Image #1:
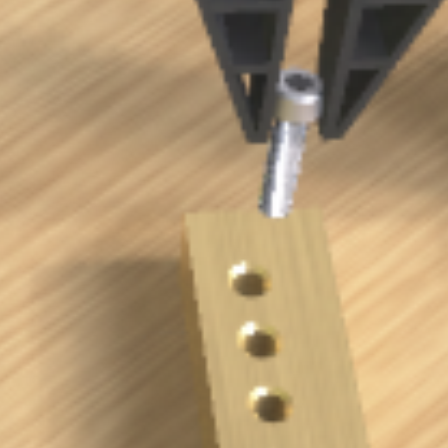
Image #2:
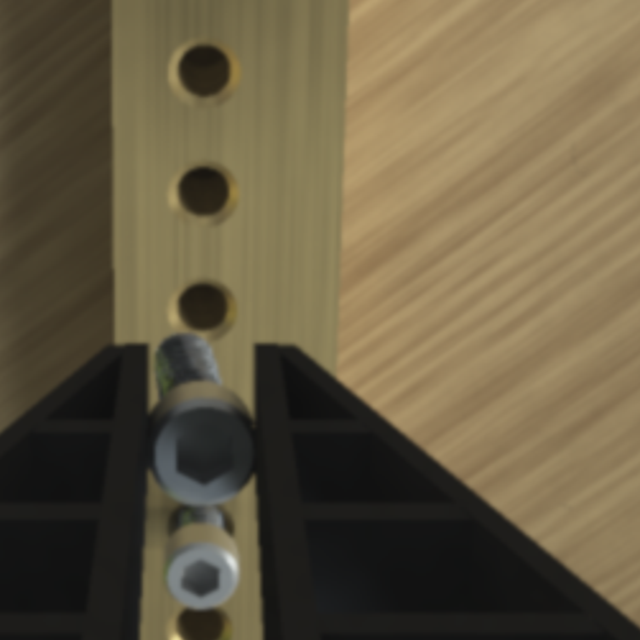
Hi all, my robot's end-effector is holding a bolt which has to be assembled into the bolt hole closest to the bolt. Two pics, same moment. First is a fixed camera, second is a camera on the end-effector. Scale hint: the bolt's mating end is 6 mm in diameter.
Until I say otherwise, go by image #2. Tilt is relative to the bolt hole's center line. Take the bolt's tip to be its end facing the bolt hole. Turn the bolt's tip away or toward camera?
toward

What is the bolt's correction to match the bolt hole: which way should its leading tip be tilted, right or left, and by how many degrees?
Right, 4 degrees

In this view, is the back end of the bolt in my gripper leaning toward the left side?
No

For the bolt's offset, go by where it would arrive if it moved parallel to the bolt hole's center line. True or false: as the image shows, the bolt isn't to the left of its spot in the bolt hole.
False

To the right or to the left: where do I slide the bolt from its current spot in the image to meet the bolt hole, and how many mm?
To the right, 2.0 mm

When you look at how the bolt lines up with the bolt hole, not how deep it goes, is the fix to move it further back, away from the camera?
No

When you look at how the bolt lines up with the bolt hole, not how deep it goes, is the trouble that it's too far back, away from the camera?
Yes
